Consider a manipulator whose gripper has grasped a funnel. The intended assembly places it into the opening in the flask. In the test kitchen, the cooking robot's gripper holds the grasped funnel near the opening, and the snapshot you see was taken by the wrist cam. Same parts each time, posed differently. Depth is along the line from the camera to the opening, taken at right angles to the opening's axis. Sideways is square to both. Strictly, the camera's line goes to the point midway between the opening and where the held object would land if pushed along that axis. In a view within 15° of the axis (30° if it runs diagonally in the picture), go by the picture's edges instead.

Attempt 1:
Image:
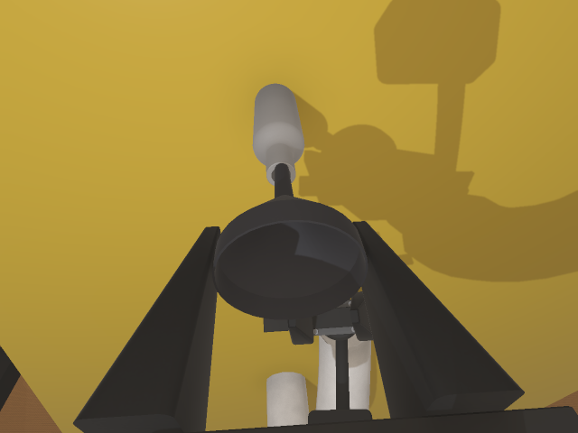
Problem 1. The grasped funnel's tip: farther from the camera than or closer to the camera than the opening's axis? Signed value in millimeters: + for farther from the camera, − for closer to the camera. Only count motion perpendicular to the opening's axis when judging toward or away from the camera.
-5.4
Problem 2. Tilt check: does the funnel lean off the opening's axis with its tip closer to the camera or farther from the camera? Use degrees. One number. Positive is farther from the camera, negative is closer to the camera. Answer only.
0
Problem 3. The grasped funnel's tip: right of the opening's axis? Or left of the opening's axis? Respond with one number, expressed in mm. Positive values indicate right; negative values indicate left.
0.6
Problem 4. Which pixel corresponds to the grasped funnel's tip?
(281, 169)
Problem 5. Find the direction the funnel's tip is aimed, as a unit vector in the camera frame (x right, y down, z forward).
[-0.06, -0.65, 0.76]

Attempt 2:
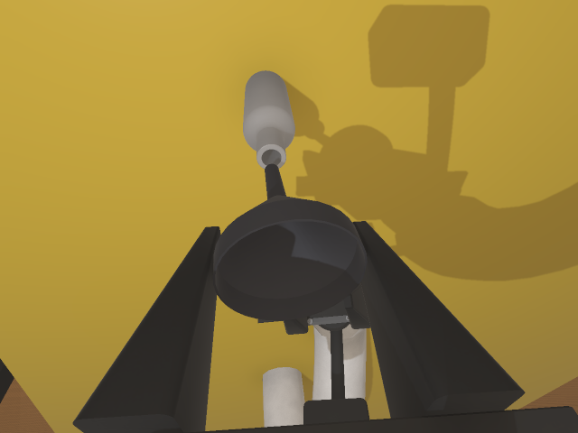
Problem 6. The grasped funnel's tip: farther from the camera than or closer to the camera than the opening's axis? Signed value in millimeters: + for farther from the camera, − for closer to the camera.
2.4
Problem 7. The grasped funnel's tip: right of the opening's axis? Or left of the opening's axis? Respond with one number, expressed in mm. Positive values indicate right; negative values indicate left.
-0.4
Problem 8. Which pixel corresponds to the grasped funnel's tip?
(271, 169)
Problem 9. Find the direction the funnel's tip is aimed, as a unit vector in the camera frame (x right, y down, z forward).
[-0.14, -0.65, 0.75]

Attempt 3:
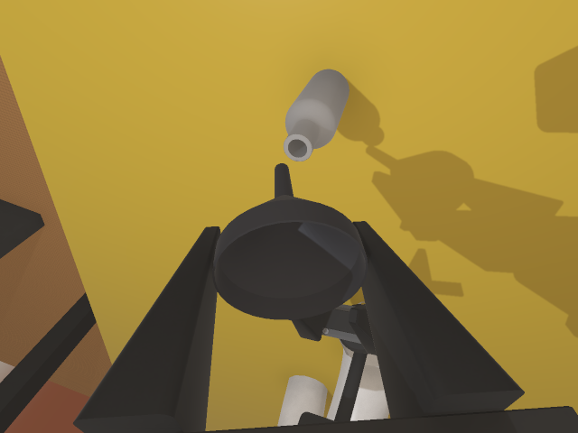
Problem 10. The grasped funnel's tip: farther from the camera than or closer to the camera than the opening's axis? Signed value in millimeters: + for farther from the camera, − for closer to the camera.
8.3
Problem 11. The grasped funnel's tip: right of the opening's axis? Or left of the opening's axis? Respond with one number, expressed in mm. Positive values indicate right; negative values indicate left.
-2.1
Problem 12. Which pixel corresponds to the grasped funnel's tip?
(281, 169)
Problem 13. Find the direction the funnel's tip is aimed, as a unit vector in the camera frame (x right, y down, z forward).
[-0.06, -0.65, 0.76]

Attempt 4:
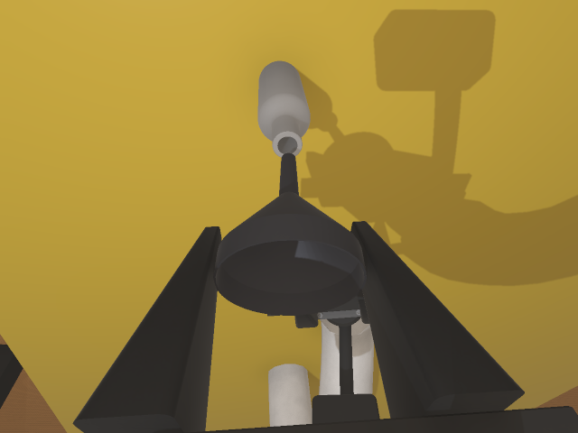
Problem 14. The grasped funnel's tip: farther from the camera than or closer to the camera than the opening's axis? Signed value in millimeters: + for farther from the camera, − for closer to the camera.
1.6
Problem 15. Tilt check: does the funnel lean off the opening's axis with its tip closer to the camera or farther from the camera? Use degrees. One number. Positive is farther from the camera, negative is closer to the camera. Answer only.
-8
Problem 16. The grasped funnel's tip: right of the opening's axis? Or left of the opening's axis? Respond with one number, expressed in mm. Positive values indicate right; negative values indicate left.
-0.3
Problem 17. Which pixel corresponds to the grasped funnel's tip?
(288, 158)
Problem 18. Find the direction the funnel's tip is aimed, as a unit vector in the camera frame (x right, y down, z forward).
[-0.01, -0.76, 0.65]

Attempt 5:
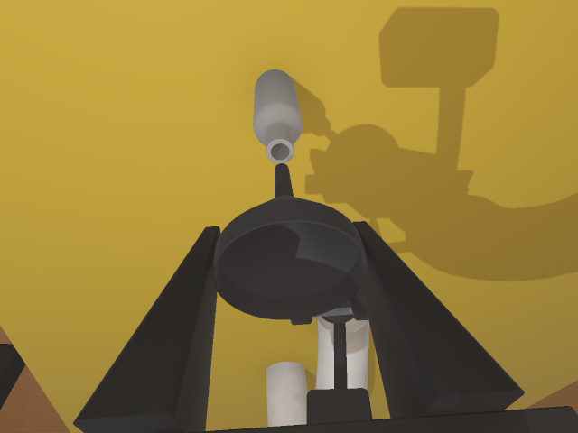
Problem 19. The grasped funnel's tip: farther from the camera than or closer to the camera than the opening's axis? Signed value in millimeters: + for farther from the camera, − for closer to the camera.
0.0
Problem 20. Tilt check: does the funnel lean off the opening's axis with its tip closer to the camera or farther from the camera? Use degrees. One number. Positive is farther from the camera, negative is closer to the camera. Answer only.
0
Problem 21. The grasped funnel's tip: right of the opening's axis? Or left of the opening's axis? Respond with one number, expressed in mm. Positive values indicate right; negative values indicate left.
0.0
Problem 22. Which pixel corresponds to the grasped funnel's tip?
(281, 169)
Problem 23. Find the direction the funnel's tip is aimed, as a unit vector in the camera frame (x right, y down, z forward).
[-0.06, -0.65, 0.76]

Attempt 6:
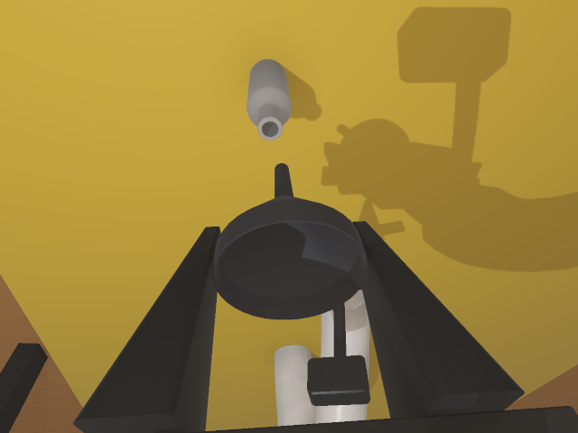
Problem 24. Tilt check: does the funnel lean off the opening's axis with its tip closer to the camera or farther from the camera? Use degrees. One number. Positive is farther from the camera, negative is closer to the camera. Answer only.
0
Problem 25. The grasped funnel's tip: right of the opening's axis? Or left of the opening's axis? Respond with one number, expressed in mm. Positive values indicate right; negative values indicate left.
5.2
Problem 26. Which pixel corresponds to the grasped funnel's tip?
(281, 169)
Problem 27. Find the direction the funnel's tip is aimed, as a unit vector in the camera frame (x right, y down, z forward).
[-0.06, -0.65, 0.76]

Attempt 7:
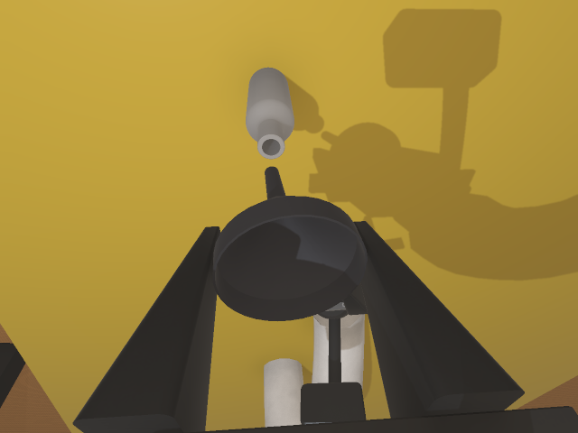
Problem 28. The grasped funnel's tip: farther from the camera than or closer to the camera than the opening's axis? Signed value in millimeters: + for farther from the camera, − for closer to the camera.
1.6
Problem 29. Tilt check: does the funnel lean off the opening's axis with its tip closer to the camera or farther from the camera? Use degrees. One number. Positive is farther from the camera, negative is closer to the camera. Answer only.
2
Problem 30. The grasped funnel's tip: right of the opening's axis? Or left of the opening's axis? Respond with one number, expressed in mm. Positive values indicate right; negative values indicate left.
-0.3
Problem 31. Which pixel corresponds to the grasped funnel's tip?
(271, 172)
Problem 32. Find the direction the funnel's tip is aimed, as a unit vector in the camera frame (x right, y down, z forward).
[-0.14, -0.62, 0.77]

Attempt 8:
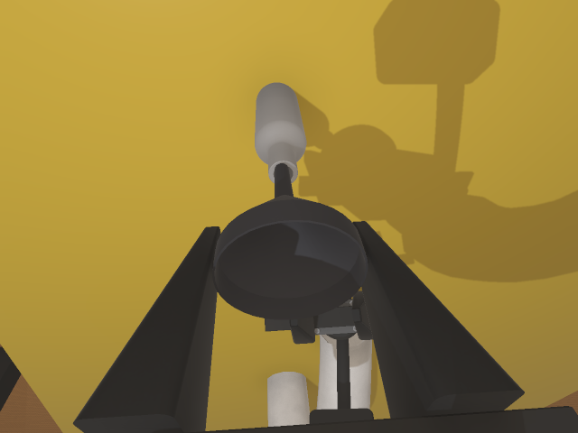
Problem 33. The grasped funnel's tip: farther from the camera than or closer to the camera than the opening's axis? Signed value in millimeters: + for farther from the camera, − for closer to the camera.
-4.8
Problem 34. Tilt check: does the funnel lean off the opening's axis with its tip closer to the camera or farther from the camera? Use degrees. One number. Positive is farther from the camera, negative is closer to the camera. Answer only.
0
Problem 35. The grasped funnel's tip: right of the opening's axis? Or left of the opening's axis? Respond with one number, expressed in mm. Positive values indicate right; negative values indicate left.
-0.6
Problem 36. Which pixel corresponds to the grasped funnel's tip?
(281, 169)
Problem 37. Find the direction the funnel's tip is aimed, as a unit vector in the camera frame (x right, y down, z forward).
[-0.06, -0.65, 0.76]
